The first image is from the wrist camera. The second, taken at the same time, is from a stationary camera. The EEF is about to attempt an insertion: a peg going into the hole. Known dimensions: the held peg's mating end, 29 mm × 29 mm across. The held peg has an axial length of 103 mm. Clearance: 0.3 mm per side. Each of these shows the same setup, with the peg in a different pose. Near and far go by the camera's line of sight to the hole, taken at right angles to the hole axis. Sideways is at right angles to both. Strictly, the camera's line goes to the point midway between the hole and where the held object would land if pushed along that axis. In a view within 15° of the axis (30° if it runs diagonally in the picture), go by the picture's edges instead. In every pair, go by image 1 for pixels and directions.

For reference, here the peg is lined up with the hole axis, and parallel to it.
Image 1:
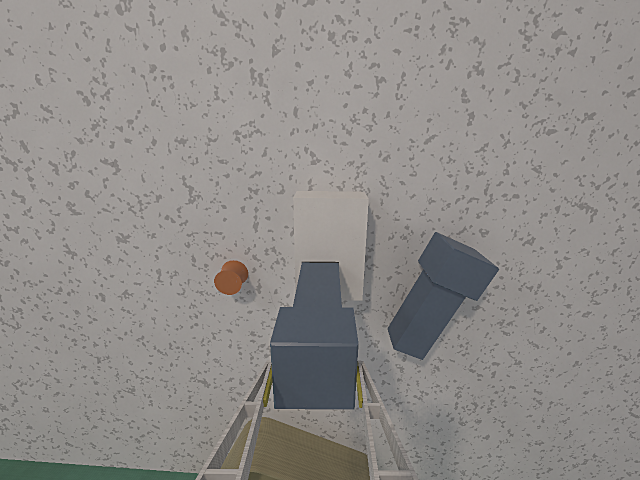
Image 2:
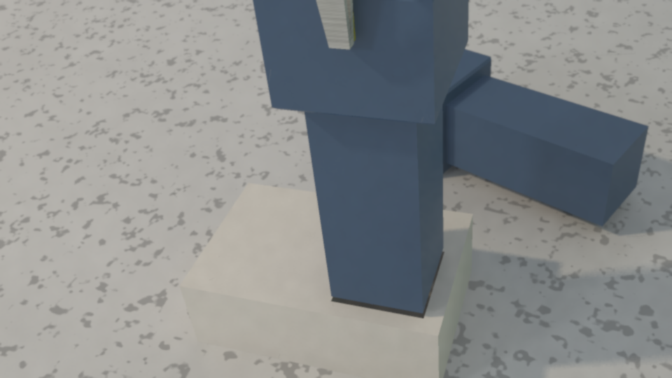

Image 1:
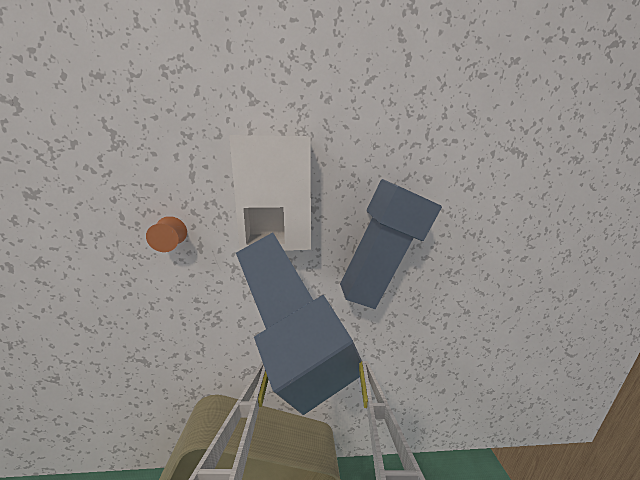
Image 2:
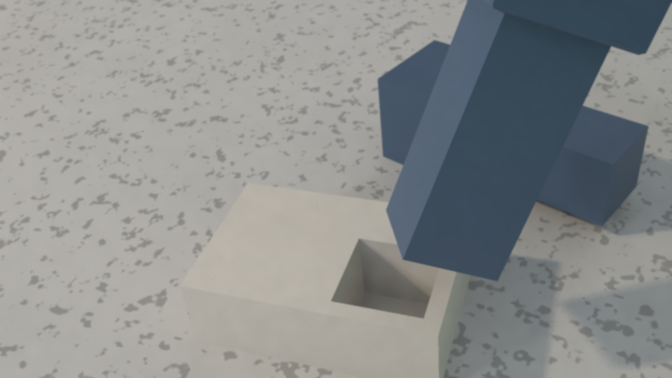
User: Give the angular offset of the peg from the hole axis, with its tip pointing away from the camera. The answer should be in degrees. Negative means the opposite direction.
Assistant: -13.0
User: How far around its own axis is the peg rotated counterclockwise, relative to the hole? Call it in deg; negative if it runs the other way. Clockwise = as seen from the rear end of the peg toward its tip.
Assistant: 23.1
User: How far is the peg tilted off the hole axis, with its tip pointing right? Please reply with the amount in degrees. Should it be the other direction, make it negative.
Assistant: -23.9
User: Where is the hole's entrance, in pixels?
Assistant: (264, 226)
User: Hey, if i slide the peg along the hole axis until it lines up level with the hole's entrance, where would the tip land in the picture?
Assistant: (264, 246)
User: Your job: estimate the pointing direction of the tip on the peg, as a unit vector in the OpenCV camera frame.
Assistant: [-0.46, -0.56, 0.69]
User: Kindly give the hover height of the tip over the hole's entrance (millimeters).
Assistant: 18.2 mm

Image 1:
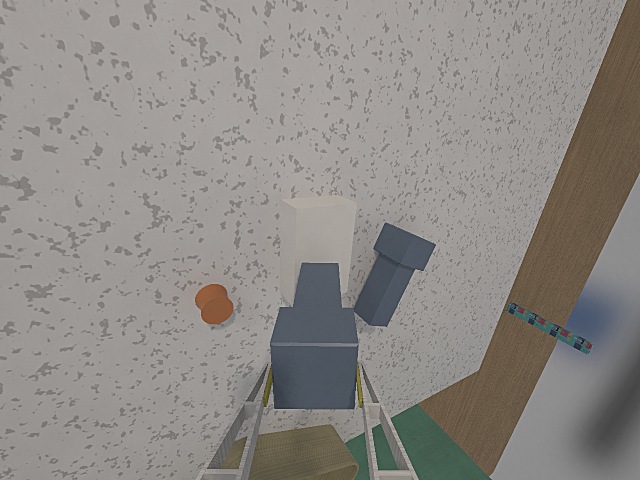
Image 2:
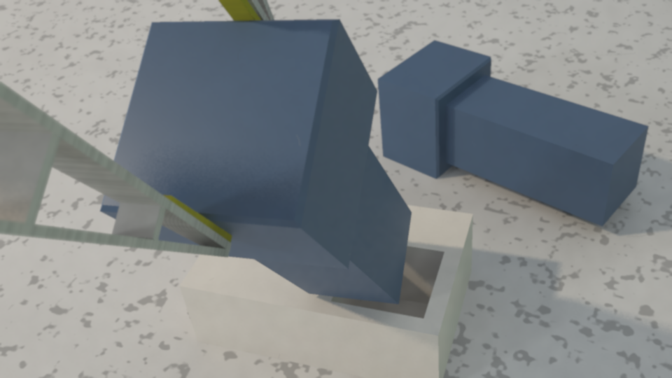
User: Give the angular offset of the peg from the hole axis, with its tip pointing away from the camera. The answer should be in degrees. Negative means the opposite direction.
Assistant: 25.0
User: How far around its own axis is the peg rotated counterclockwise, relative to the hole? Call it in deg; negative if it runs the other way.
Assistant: 2.6
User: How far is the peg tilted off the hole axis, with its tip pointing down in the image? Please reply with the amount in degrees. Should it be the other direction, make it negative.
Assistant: -21.6
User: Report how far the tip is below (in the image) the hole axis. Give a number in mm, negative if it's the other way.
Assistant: -3.8
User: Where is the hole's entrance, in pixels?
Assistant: (315, 281)
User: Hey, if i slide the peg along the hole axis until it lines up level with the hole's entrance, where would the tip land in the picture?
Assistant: (313, 273)
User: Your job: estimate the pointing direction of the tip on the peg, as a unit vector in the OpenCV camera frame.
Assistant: [0.00, -0.34, 0.94]
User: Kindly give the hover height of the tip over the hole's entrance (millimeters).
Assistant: 10.5 mm
